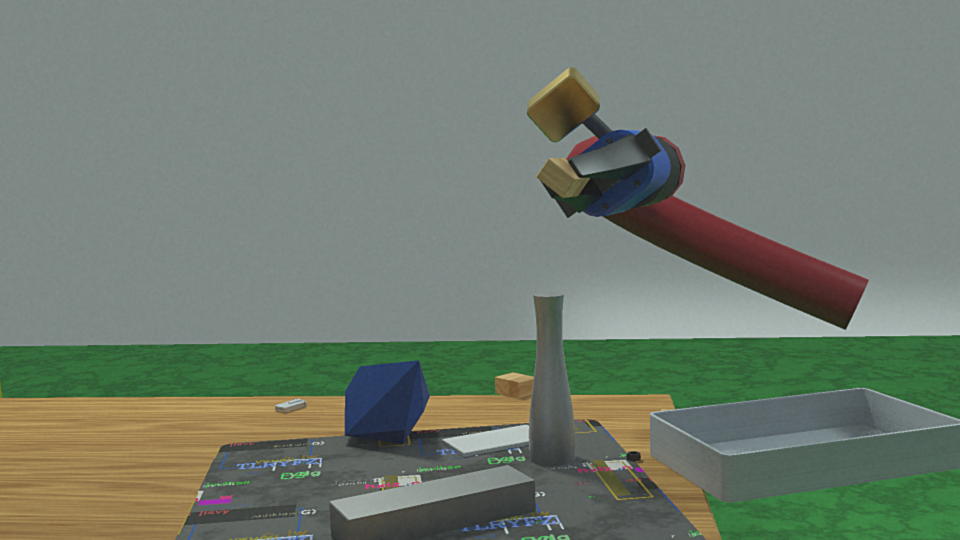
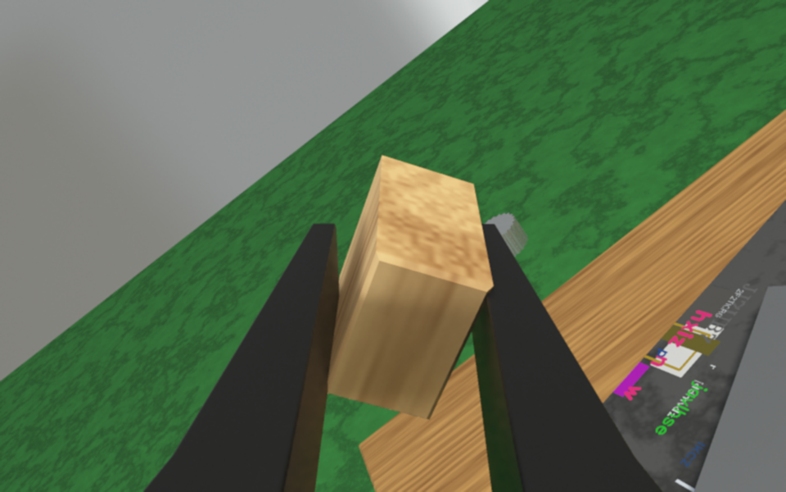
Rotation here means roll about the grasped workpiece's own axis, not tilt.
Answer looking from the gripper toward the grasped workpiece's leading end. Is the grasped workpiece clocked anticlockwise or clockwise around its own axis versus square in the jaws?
Clockwise
